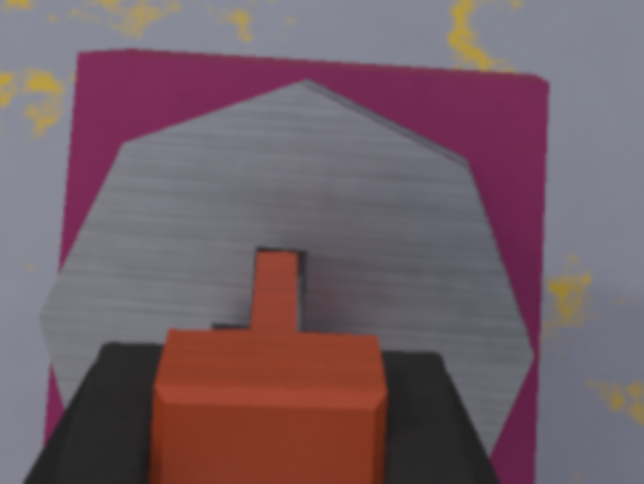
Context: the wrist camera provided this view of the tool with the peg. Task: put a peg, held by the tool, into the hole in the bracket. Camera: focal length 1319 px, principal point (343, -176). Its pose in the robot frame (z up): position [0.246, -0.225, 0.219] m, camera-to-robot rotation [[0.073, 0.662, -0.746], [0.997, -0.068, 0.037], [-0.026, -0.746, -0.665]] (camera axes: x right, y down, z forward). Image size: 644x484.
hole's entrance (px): (277, 316)
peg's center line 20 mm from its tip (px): (271, 381)
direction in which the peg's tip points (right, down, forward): [-0.04, 0.00, 1.00]
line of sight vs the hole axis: 13.8°
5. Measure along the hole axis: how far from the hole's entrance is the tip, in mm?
Hard to tell when looking along the axis: about 0 to 11 mm. A look from the side would settle it.
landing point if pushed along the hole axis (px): (278, 302)
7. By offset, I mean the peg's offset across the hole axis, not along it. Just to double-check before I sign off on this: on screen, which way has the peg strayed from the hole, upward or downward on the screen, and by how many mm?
Upward, 1.5 mm
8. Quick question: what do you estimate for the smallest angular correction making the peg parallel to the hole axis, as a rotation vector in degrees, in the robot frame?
[4, -9, -5]
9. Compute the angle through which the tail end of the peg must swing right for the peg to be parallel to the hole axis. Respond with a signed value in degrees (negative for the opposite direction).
-6.8
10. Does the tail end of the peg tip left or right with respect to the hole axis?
right
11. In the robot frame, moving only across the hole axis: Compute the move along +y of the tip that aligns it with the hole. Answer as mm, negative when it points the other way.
-0.2
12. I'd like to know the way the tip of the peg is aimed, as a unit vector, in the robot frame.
[-0.75, 0.00, -0.66]
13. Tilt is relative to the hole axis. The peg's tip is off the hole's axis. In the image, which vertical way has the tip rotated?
Up
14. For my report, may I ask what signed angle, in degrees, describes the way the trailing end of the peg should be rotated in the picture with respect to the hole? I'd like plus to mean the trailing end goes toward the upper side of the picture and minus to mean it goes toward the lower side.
+8.7°
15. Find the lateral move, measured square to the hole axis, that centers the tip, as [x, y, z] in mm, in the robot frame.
[1.2, -0.2, -1.0]
